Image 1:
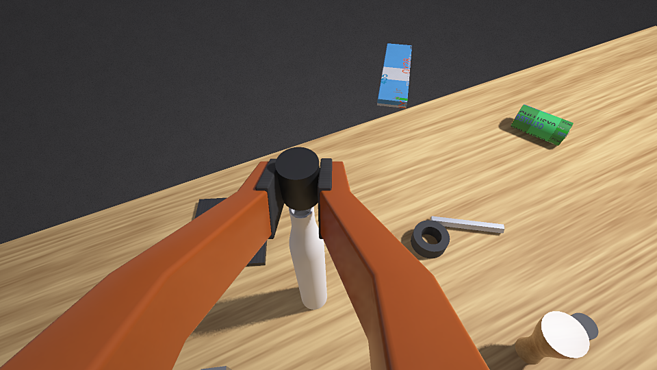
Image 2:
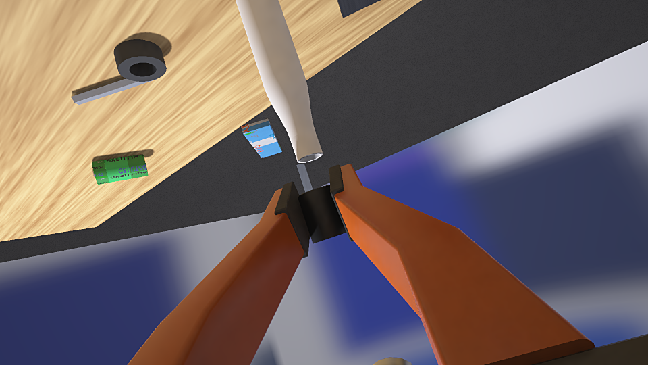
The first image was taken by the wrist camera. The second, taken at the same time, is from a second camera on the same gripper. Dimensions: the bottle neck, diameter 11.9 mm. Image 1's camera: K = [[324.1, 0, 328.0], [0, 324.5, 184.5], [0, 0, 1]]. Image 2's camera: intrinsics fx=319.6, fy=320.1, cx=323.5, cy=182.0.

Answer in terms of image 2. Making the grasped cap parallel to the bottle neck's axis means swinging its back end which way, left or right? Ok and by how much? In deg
0°

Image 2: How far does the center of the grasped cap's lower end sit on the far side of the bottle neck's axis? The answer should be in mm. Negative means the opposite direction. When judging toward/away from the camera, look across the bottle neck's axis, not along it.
-4
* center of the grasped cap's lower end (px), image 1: (301, 194)
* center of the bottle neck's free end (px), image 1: (301, 207)
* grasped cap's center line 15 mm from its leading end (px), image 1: (298, 172)
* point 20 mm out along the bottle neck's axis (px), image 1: (297, 181)
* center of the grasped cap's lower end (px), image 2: (316, 190)
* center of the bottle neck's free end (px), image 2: (310, 158)
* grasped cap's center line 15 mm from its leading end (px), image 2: (327, 224)
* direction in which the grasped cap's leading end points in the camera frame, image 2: [-0.32, -0.94, 0.15]
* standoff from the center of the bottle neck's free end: 15 mm
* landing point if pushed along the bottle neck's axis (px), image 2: (305, 158)
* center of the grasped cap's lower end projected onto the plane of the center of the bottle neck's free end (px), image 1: (304, 214)

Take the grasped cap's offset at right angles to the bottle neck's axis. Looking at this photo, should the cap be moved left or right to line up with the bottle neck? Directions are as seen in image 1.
It should be moved left.

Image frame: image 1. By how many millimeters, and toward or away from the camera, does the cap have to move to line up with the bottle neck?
4 mm away from the camera.

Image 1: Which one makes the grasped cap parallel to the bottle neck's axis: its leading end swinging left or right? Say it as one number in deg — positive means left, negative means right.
0
